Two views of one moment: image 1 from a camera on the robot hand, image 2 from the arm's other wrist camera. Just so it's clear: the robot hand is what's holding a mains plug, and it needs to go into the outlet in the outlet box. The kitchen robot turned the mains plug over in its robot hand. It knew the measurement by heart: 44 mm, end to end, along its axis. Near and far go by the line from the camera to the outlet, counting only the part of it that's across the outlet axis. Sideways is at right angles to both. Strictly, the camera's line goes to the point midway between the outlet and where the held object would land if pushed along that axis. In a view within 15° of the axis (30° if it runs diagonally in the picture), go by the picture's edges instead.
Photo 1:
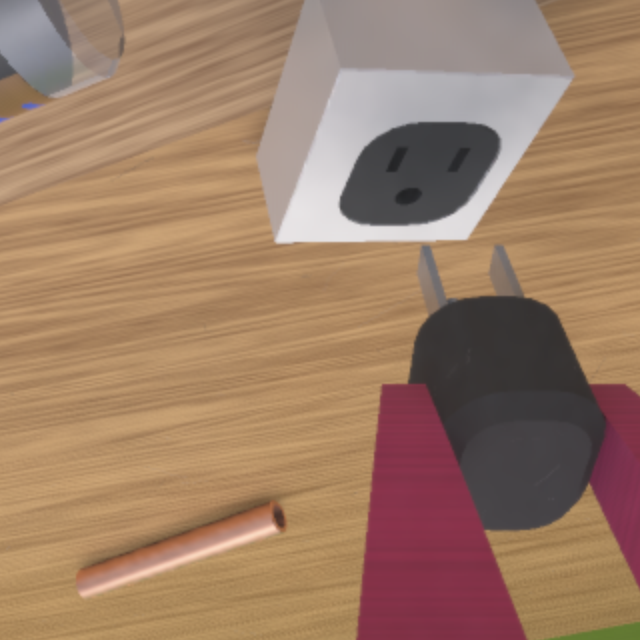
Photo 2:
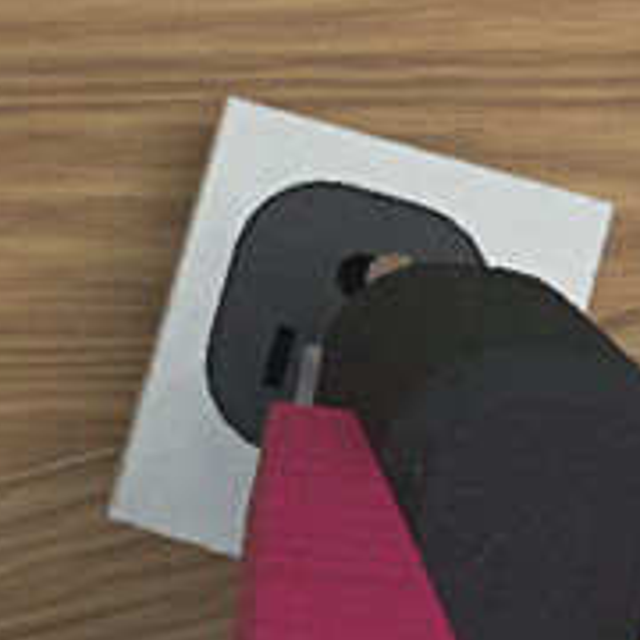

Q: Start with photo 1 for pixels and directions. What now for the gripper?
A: Tilt the mains plug's back end 21° farther from the camera, pivoting on its leading end. Turn it 9° clockwise, as seen from its back end. Then guide it straight in.
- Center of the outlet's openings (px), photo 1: [418, 177]
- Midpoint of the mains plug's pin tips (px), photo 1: [454, 281]
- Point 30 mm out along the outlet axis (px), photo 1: [464, 308]
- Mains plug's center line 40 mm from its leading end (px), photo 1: [511, 455]
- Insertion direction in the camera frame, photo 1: [-0.15, -0.80, 0.58]
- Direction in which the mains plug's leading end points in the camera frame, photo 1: [0.00, -0.58, 0.82]
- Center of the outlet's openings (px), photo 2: [347, 329]
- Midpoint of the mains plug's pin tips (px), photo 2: [379, 332]
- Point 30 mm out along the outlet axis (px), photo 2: [388, 333]
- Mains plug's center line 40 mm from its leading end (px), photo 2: [515, 525]
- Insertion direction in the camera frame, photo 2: [0.09, 0.10, 0.99]
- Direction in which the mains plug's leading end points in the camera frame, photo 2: [-0.02, -0.25, 0.97]
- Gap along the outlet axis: 24 mm
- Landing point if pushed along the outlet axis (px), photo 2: [347, 329]
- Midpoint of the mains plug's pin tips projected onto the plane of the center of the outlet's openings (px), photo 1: [418, 177]
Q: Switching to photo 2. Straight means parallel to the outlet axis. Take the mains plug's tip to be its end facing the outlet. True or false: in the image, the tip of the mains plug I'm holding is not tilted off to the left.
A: False
